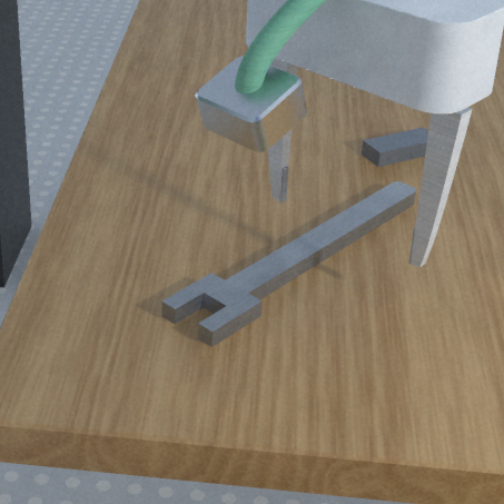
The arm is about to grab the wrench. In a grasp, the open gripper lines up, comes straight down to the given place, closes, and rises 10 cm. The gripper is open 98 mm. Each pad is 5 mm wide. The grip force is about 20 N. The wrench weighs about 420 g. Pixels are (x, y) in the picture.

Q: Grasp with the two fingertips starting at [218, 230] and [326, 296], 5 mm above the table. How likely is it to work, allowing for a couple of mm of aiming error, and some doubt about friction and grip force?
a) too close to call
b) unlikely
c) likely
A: c
